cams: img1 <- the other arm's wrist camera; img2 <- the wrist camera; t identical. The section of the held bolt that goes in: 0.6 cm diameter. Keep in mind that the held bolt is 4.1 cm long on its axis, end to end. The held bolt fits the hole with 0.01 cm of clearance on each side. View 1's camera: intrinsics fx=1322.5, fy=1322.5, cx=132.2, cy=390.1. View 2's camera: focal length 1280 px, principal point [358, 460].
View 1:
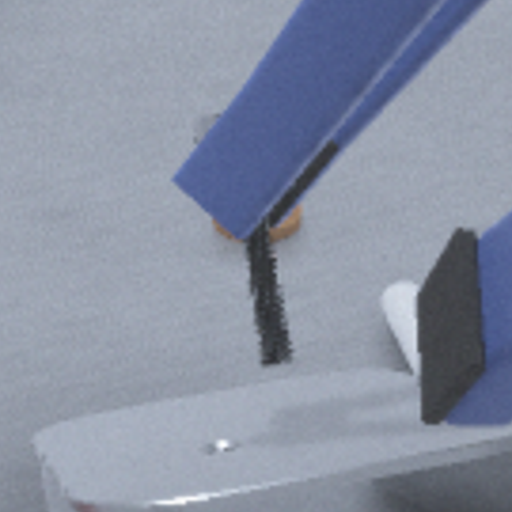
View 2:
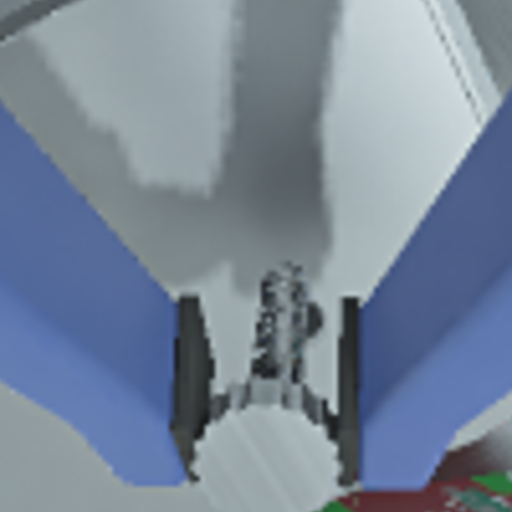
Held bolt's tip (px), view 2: [286, 284]
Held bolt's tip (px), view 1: [277, 363]
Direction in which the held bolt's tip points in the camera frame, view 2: [0.00, -0.54, 0.84]
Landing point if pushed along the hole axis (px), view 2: [290, 245]
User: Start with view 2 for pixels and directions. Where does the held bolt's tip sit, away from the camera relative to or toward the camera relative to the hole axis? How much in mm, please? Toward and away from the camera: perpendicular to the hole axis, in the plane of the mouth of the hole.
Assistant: Toward, 11 mm
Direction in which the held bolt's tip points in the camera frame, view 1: [0.17, 0.98, 0.13]
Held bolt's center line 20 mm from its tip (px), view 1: [257, 243]
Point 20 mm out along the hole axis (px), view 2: [293, 393]
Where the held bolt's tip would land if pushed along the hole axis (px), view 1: [288, 439]
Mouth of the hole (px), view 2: [299, 323]
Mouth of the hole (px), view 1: [220, 446]
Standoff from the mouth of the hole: 13 mm
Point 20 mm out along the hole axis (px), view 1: [203, 329]
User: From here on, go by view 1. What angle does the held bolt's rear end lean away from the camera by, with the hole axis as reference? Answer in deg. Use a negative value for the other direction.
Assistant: 0
